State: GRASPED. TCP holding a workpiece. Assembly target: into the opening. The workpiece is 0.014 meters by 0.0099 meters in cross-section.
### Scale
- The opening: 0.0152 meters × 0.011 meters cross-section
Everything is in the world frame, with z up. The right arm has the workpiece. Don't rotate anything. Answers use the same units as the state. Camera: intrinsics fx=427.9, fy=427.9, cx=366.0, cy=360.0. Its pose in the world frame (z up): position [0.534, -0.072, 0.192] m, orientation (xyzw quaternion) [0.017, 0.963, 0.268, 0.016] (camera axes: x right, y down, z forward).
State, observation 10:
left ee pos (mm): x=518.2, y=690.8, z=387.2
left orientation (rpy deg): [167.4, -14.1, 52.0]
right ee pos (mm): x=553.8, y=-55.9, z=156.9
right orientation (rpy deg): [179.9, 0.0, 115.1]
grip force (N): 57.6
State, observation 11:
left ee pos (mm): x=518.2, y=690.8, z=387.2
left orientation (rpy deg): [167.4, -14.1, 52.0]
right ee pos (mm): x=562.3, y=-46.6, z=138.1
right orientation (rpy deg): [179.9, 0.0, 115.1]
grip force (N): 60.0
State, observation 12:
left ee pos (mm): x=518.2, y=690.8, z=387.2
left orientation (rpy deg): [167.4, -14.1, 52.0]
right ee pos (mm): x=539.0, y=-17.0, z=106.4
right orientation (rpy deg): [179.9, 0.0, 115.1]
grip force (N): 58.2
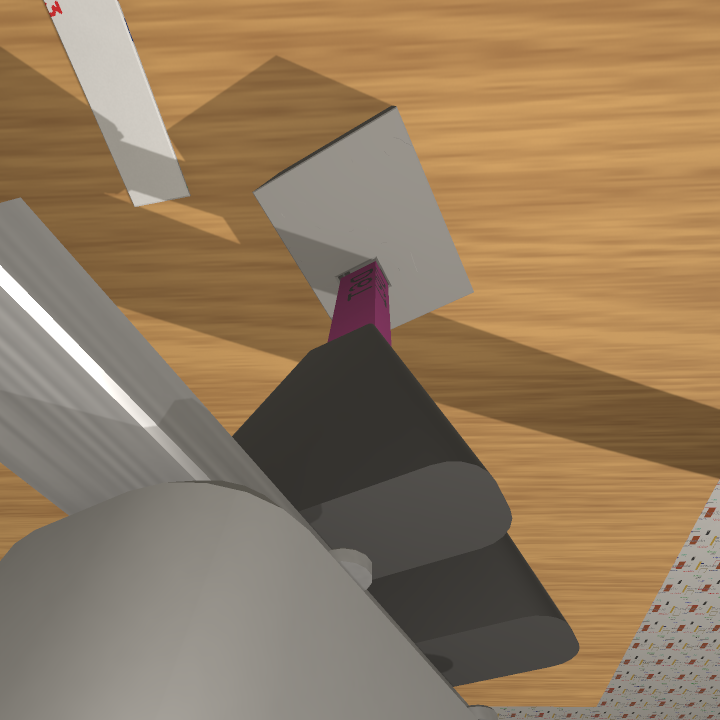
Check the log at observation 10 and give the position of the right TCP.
x=553.8, y=-55.9, z=156.9
